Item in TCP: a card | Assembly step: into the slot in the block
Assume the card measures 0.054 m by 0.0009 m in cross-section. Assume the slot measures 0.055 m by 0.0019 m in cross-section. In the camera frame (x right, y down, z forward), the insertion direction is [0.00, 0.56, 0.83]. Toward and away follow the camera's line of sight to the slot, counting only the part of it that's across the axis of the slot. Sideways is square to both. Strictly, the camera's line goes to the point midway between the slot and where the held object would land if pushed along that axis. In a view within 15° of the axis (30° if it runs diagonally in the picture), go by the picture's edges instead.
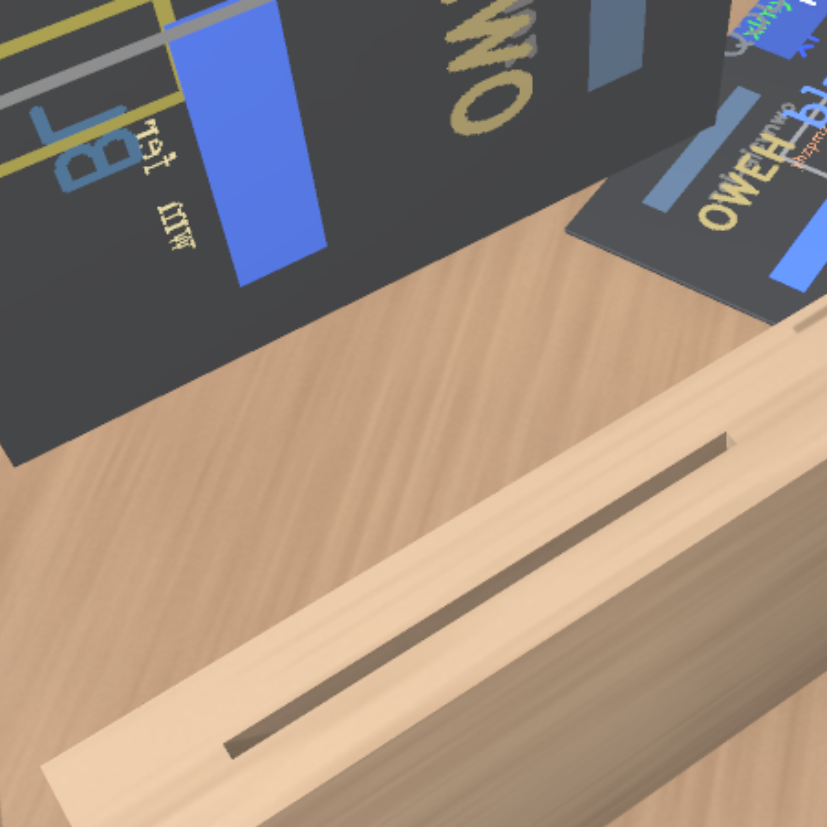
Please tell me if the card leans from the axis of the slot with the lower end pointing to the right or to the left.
Left
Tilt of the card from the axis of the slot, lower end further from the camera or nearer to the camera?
Further
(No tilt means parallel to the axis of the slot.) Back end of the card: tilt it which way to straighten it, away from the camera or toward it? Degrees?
Away from the camera, 6°
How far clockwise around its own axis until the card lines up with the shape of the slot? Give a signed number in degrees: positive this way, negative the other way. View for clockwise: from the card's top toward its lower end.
0
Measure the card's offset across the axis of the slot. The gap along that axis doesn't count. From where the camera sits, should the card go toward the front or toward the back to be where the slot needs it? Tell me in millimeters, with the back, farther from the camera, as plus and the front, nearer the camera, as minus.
+1.1 mm
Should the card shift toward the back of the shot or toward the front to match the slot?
Toward the back
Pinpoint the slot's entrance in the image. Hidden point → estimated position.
[495, 585]
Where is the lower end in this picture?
[395, 277]
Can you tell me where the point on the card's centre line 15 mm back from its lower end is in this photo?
[373, 133]
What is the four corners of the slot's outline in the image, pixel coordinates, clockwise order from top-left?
[227, 740], [722, 433], [733, 446], [237, 756]
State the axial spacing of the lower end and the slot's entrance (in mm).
46.3
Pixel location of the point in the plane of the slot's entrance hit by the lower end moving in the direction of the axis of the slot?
[495, 595]
